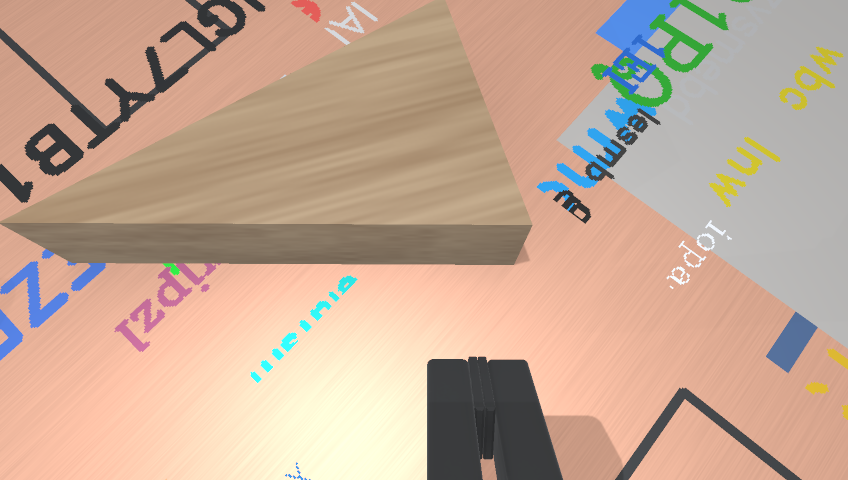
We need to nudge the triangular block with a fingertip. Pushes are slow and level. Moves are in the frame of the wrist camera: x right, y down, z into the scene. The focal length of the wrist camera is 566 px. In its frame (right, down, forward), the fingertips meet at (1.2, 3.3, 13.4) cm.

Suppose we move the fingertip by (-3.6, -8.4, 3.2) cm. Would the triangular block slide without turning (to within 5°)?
No
